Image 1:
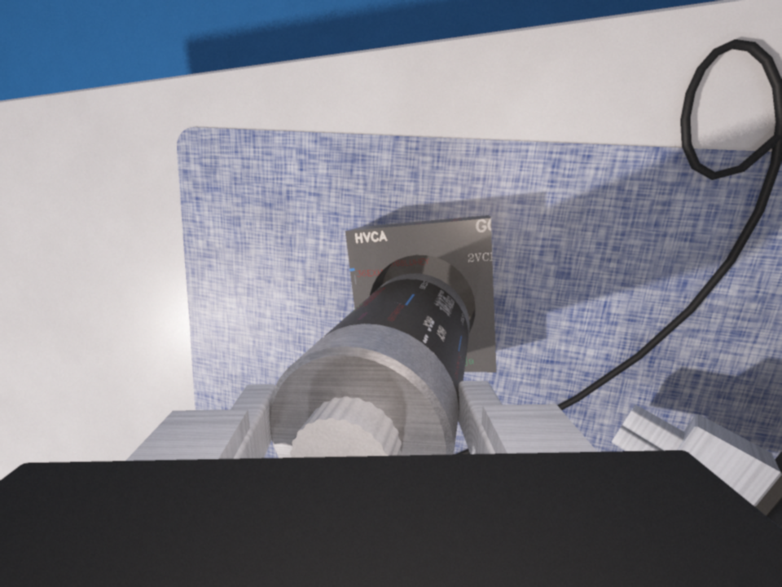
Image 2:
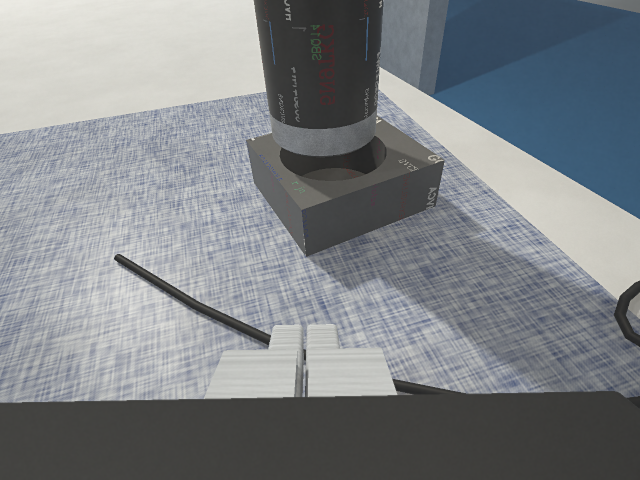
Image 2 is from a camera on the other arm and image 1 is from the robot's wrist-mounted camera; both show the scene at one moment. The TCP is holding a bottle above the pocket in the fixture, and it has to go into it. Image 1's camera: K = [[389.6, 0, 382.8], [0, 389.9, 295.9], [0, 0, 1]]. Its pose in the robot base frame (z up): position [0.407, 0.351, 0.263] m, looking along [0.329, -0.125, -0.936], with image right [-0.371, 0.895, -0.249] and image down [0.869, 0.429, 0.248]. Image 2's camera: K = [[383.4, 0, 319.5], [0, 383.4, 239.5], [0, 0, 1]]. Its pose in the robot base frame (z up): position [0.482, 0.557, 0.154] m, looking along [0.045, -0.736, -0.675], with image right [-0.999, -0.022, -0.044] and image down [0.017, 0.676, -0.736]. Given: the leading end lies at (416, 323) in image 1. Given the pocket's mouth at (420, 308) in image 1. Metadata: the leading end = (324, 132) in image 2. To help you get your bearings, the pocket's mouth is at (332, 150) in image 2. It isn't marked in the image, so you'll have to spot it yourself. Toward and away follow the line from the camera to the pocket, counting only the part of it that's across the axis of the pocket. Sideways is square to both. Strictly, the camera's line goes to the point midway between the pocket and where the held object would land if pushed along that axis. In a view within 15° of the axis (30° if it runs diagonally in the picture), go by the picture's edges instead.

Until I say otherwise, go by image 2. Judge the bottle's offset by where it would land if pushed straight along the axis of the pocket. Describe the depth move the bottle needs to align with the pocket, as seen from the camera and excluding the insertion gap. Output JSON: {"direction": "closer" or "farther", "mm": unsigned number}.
{"direction": "farther", "mm": 2.2}
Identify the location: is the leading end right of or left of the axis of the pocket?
left
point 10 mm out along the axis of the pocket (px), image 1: (417, 312)
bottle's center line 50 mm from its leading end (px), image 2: (320, 40)
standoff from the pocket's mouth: 13.6 mm
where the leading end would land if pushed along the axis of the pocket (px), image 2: (324, 153)
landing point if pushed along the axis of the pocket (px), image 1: (420, 316)
